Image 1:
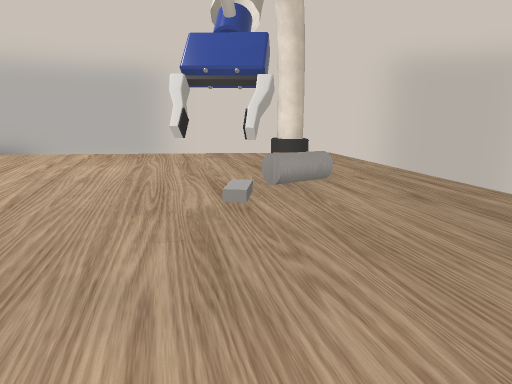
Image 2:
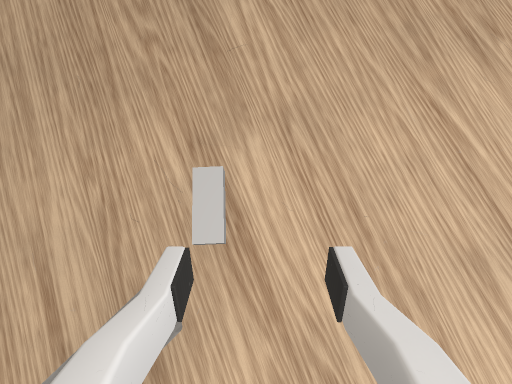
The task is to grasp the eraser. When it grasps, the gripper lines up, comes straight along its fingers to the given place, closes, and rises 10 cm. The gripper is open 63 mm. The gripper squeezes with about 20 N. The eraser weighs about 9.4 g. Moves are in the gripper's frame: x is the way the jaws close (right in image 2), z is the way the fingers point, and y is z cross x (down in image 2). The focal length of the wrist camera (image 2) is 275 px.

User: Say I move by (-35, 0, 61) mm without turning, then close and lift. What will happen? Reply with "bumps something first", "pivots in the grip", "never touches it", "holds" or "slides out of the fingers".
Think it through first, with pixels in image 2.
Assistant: Open fingertips: (158, 202) and (252, 202)
Their height above the table: 8 mm
Way in: clear.
The fingers overlap it by 12 mm from their tips.
Width at the pads: 19 mm
Once gripped, the pads press on it head-on.
Weight: about 9.4 g
Center of mass: (209, 205)
The pads can hold that.
Answer: holds

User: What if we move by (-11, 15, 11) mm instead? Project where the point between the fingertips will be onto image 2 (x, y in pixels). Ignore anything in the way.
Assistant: (238, 272)

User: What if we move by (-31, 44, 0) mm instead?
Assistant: (201, 326)

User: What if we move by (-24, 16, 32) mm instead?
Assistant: (218, 248)

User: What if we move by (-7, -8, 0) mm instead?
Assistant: (244, 250)
